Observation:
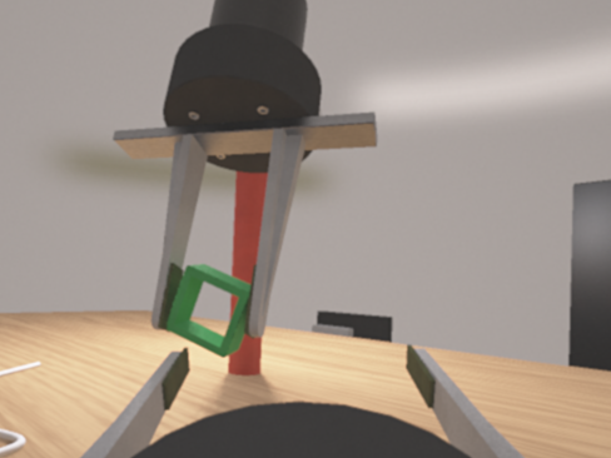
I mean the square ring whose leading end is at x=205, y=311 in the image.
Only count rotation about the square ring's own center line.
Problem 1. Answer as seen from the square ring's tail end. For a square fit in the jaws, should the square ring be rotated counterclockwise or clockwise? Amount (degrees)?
21.1 deg clockwise
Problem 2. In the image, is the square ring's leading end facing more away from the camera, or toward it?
Toward
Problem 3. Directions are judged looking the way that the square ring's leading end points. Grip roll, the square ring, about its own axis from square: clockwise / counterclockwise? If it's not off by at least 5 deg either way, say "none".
Counterclockwise
